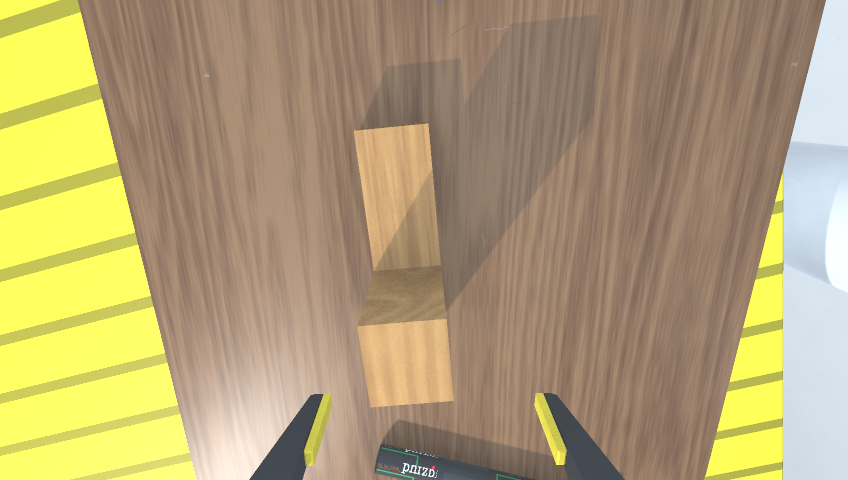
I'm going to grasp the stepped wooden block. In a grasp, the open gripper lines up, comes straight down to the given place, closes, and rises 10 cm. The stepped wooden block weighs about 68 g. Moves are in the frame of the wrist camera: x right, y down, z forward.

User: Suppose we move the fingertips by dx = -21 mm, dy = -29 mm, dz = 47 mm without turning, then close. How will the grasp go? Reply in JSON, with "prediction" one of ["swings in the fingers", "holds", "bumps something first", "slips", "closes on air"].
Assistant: {"prediction": "holds"}

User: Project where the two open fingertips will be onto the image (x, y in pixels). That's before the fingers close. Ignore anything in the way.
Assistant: (307, 288) and (455, 288)
